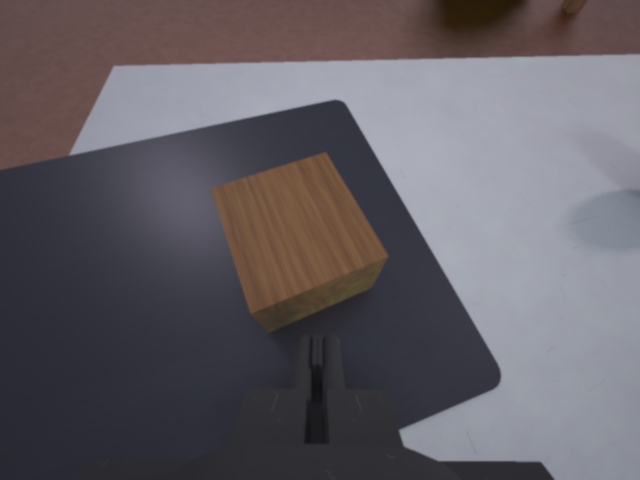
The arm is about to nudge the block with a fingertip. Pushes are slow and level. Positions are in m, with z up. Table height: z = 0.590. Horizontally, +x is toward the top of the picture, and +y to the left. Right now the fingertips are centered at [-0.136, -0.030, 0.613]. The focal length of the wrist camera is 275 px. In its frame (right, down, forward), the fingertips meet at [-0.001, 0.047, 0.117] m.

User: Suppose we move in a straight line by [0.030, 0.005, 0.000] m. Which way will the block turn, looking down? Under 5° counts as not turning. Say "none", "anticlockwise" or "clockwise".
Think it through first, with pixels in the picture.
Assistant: The push goes from [317, 349] to [306, 282].
In the picture, it goes mostly up.
The center of mass is at [297, 241].
The push's line passes through the center of mass.
Pushing up, through the center of mass, slides it with almost no turn.
Answer: none
